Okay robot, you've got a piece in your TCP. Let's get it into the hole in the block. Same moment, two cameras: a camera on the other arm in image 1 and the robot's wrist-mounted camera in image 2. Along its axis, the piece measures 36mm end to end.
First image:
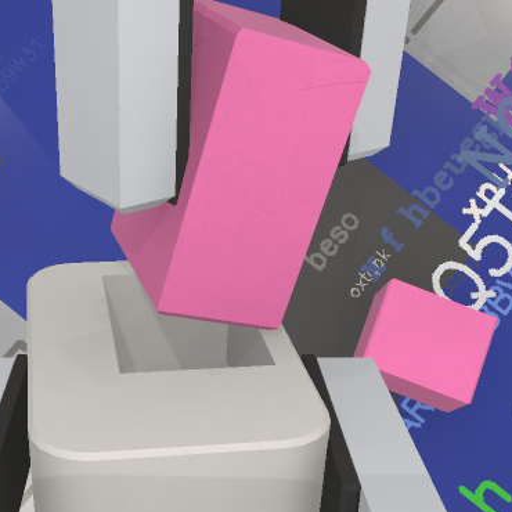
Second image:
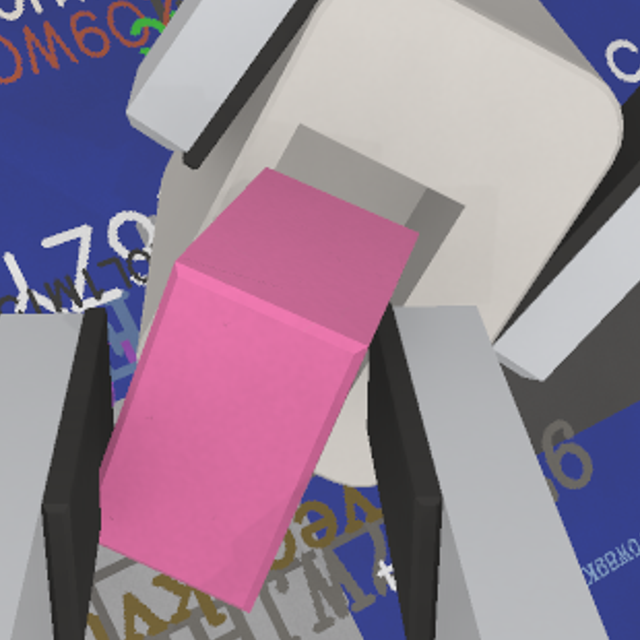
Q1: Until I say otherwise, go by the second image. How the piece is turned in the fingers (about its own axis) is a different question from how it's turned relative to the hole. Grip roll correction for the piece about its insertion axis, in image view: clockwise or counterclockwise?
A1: counterclockwise
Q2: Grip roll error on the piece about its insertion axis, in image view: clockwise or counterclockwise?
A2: clockwise
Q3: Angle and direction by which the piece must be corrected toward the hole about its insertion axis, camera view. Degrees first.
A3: 7° clockwise
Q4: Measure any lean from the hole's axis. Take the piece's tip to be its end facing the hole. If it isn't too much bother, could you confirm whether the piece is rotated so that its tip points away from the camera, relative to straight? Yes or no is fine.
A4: Yes
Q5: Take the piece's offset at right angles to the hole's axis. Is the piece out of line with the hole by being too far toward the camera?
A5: No
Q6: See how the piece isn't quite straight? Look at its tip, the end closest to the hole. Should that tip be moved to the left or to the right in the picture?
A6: Left
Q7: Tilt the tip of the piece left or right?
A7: Left
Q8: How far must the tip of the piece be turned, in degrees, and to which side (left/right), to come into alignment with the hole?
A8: 13 degrees, left
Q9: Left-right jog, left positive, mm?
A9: -2.3 mm
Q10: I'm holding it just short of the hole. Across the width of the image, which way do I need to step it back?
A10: To the right.
